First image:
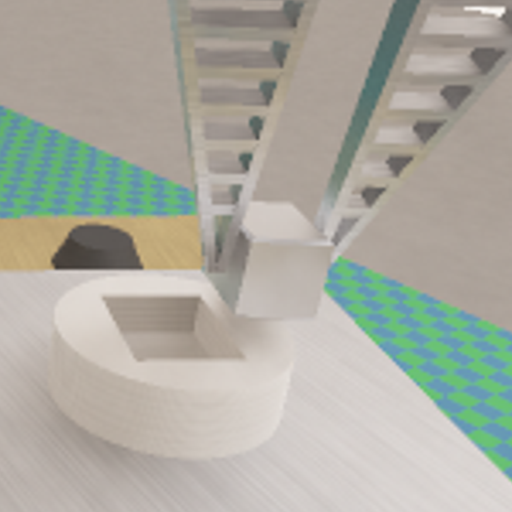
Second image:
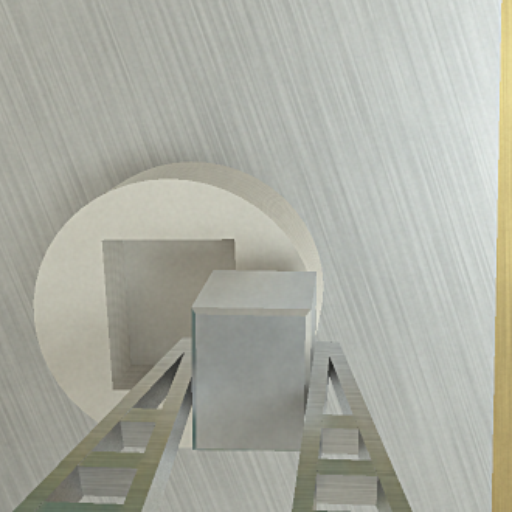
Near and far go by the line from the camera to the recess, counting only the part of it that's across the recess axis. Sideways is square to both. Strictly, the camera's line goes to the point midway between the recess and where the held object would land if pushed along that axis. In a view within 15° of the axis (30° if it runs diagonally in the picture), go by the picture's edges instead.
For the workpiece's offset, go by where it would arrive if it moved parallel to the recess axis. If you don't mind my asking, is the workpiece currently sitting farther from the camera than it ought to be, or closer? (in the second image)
closer
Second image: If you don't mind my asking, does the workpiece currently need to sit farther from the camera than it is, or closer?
farther
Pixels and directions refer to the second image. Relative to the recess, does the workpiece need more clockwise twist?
No.
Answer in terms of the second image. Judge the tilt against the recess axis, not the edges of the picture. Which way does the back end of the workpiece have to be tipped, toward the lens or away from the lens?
Away from the lens
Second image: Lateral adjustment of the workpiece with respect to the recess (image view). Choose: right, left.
Left
